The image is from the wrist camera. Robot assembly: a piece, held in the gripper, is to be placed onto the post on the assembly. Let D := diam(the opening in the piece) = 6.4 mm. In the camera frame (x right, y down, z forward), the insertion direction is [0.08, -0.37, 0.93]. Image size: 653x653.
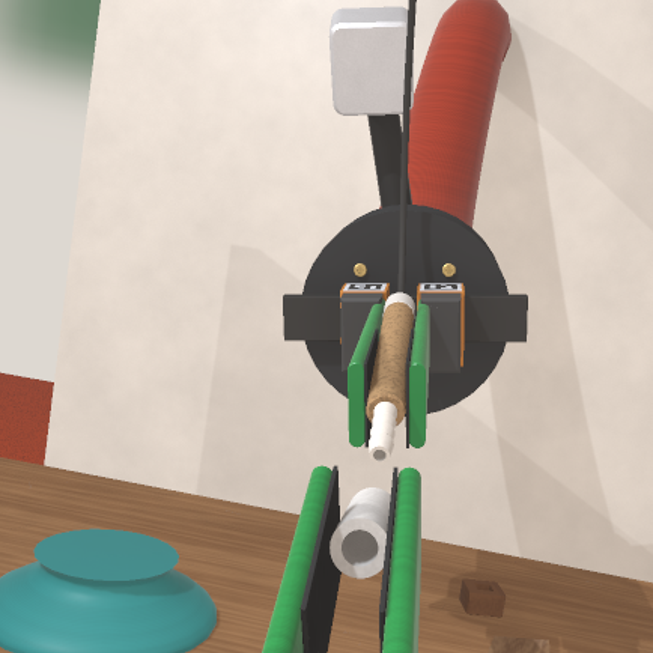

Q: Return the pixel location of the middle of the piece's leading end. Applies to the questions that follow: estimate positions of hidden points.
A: (373, 512)
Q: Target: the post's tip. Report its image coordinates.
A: (379, 455)
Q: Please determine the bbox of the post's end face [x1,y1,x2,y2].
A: [369, 446, 389, 464]
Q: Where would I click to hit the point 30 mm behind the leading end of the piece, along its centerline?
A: (361, 544)
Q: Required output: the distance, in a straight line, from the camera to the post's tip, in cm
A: 20.0 cm
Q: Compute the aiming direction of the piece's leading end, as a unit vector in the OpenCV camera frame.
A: [0.07, 0.00, 1.00]
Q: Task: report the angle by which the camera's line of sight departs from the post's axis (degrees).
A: 29 degrees
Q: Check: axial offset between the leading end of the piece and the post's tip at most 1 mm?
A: No
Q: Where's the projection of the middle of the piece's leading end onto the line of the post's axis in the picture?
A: (373, 497)
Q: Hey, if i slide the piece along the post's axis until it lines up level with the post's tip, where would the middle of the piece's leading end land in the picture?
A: (378, 468)
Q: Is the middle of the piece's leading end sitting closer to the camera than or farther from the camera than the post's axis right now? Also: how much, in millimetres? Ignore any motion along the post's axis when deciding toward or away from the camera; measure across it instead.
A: Farther, 3.6 mm
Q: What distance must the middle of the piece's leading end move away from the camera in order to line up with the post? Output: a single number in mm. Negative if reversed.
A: -3.6
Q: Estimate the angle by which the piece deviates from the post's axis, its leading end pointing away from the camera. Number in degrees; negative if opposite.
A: 22
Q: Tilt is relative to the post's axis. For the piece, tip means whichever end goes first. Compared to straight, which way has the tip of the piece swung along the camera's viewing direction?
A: Away from the camera
